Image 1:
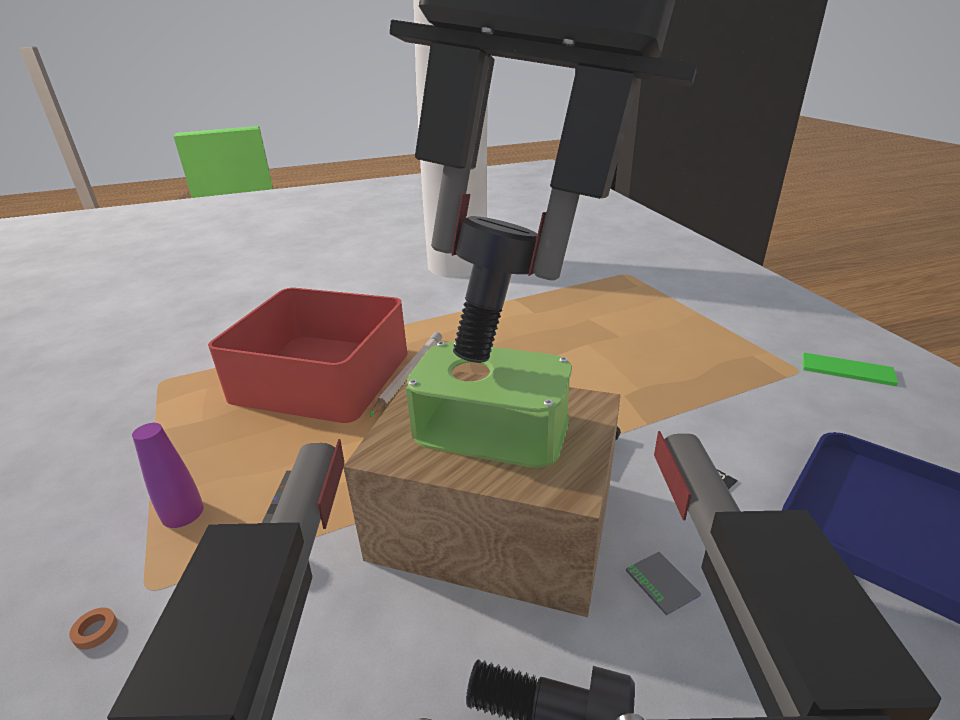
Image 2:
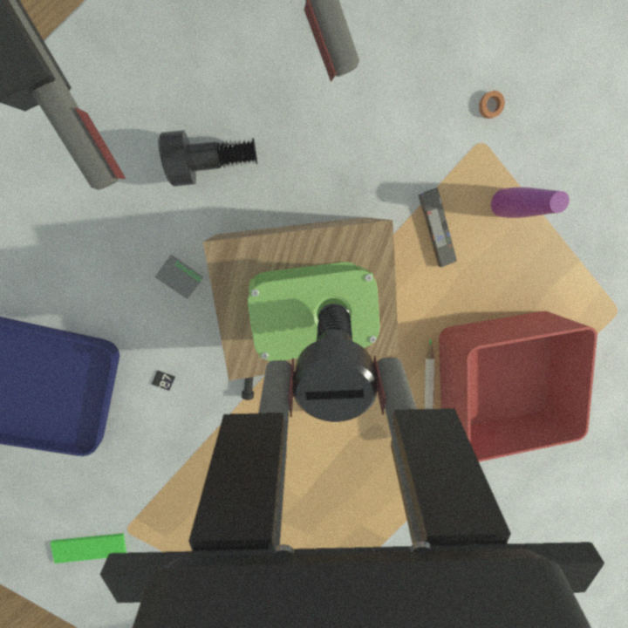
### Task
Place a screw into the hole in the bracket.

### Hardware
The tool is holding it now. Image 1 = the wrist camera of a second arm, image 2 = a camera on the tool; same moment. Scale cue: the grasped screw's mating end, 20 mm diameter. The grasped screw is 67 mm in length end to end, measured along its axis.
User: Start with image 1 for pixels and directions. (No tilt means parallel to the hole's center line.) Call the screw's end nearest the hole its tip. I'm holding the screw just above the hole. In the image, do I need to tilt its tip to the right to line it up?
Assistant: Yes

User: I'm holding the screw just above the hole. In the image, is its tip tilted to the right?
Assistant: No

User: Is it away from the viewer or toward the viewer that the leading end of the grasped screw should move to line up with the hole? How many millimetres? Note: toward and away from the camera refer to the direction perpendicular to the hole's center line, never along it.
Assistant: 1.4 mm away

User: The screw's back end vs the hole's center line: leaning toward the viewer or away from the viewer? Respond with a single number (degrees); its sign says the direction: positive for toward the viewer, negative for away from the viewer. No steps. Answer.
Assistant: -9
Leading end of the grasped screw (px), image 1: (470, 355)
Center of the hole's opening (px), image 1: (470, 369)
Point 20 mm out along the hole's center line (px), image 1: (469, 336)
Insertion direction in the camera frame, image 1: [0.04, 0.85, 0.53]
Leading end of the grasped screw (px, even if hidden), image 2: (334, 316)
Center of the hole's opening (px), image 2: (332, 314)
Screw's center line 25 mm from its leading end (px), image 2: (334, 340)
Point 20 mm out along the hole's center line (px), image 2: (339, 323)
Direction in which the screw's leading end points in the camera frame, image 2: [0.04, -0.50, 0.86]
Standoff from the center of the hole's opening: 9.5 mm
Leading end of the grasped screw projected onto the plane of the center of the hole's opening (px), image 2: (331, 312)
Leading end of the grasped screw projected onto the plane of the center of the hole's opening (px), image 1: (471, 370)

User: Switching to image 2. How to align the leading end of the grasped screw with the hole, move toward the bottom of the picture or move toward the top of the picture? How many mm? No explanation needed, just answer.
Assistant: 1.0 mm down
